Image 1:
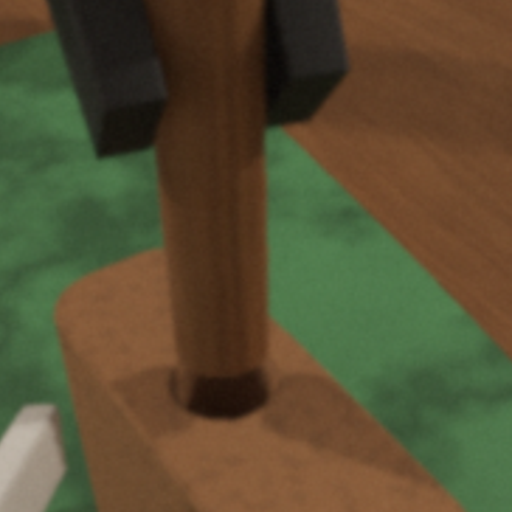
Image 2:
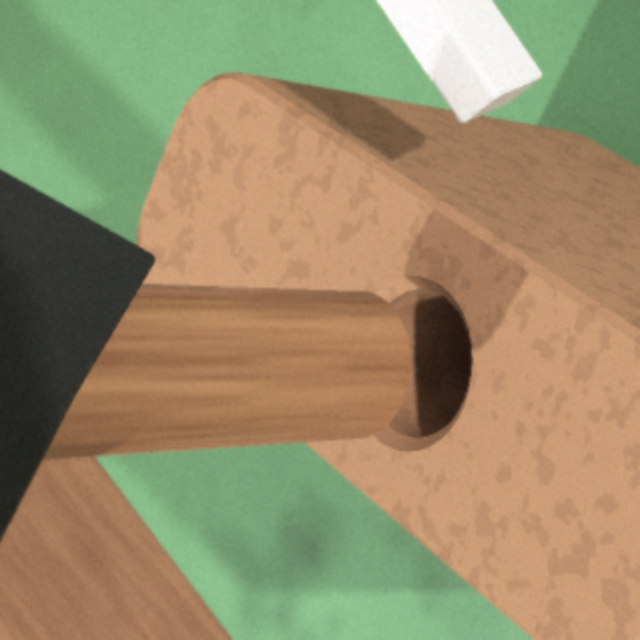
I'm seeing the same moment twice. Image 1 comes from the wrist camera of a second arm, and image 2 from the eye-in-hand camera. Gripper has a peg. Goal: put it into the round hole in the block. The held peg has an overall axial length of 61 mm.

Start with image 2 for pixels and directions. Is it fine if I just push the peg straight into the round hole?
Yes. It's lined up and straight, so push it straight in.
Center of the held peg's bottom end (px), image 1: (222, 344)
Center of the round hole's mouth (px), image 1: (224, 380)
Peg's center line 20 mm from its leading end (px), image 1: (214, 218)
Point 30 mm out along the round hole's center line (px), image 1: (212, 193)
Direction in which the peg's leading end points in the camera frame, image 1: [0.01, 0.66, 0.75]
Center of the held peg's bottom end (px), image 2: (357, 364)
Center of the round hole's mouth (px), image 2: (408, 362)
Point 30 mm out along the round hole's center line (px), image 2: (128, 363)
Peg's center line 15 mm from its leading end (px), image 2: (220, 366)
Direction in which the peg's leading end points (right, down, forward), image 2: [0.59, 0.15, 0.79]
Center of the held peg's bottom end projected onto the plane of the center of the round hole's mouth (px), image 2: (409, 363)
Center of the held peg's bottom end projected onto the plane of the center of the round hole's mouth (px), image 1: (224, 379)
